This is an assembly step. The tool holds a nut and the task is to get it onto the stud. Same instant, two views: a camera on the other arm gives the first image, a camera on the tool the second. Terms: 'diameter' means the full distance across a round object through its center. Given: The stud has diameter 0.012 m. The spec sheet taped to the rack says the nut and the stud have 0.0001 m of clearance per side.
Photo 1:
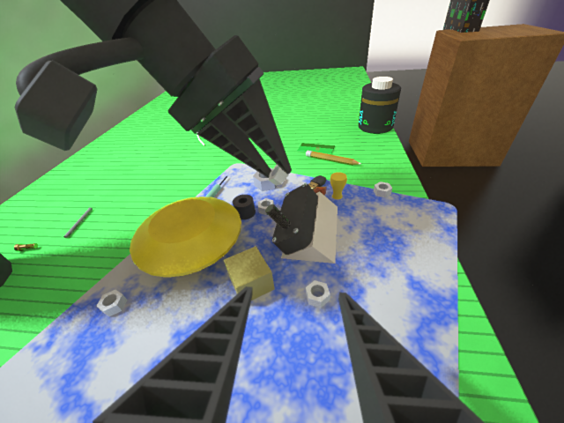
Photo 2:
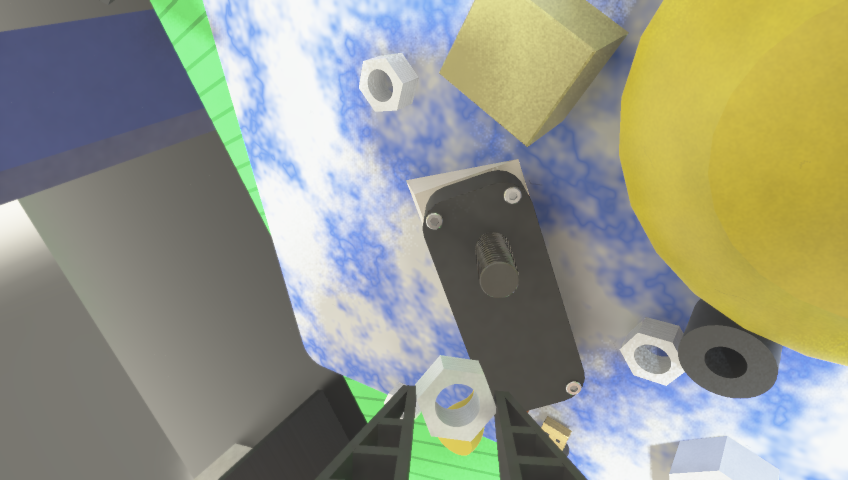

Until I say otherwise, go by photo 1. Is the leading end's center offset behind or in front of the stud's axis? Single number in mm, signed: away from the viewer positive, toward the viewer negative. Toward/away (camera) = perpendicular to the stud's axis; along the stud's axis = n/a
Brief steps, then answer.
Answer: Photo 1: leading end at (282, 176), stud at (269, 207)
Photo 2: leading end at (453, 389), stud at (499, 280)
Let g be the gap along the axis, d the offset away from photo 1's camera, and s the offset to the right in photo 1
s ≈ 30.9 mm
In photo 1 it looks 13.0 mm out along the axis: 0.92 g + 0.38 d - 0.02 s = 13.0
In photo 2 it looks -19.5 mm across the axis (right is positive): 0.63 d - 0.77 s = -19.5
Solving: g = 12.0 mm, d = 6.8 mm
Answer: 6.8
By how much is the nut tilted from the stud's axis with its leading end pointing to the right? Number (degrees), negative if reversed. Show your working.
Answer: Leading end at (282, 176)
10 mm back along its center line: (275, 171)
If it were straight, that would be at (276, 169)
The difference has a component of 2.2 px to the left
At about 1.02 px/mm, that's 2.2 / 1.02 = 2.2 mm
Its tail end leans asin(2.2 / 10) = 13° that way, so its leading end points to the right
Answer: 13
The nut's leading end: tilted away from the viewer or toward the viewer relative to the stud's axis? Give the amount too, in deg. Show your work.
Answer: If it were straight, the nut would be seen about 70° from end-on
It's seen about 69° from end-on
Its tail end leans 70 - 69 = 1° toward the viewer, so its leading end points away from the viewer
Answer: Away, 1°
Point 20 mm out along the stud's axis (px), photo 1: (256, 194)
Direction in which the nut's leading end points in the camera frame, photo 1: [0.76, 0.50, 0.43]
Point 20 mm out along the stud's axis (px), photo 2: (506, 312)
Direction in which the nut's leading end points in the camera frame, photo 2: [-0.07, -0.14, 0.99]
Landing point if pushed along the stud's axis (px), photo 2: (452, 366)
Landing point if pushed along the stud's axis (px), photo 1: (290, 185)
